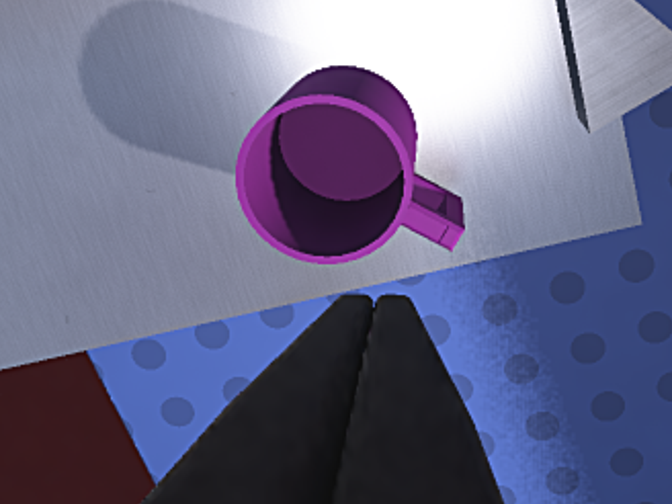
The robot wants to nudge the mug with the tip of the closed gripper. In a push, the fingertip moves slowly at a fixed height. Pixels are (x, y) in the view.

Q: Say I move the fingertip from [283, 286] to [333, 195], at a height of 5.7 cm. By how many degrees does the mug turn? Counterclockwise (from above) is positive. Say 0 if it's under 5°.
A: 0

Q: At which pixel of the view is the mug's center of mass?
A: [349, 159]

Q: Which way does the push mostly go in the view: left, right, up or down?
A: up
